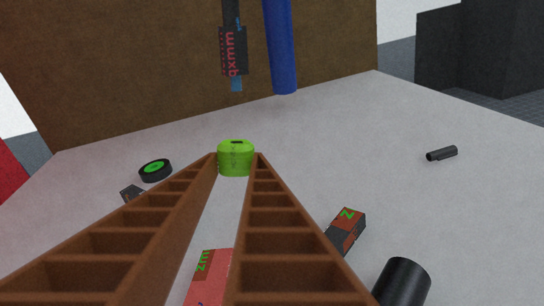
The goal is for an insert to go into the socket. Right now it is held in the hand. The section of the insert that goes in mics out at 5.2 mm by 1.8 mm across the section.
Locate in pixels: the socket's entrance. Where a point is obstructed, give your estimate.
[236, 142]
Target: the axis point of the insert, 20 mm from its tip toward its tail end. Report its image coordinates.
[233, 45]
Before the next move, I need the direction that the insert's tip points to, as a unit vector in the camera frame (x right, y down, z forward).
[0.02, 0.90, 0.43]
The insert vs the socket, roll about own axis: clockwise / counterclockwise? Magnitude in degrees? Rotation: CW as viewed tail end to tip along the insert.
Can't tell exactly from this view: somewhere between 13° counterclockwise and 56° counterclockwise. I'd look again from closer, or from another side.
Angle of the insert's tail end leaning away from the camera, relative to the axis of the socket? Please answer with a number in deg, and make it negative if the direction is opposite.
-1
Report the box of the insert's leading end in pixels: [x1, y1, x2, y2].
[231, 90, 241, 91]
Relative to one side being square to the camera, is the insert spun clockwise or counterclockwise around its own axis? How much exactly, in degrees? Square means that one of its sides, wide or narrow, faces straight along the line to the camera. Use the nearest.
Hard to tell from this view: somewhere between 12° counterclockwise and 54° counterclockwise. I'd look again from closer, or from another side.
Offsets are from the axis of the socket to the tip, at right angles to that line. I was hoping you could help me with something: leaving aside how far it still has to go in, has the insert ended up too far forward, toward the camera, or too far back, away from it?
back
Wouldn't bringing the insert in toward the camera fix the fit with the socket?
Yes
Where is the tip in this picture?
[236, 90]
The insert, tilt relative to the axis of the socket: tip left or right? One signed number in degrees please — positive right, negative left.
1
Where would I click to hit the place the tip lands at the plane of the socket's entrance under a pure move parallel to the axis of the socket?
[239, 139]
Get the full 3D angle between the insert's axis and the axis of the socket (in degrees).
1
